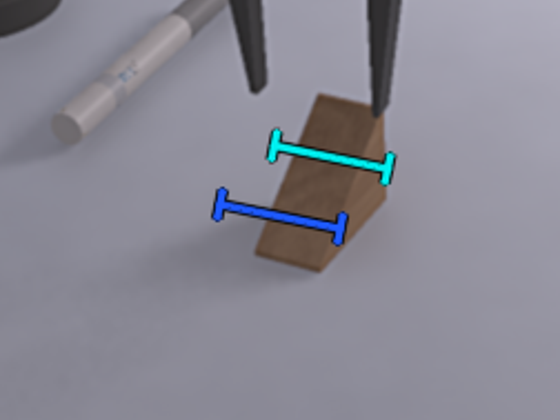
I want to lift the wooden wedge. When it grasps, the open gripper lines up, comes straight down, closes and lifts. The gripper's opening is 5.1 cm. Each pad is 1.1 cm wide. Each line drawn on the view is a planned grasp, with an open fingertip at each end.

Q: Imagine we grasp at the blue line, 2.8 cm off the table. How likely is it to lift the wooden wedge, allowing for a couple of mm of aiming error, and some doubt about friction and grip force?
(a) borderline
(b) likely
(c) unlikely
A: c
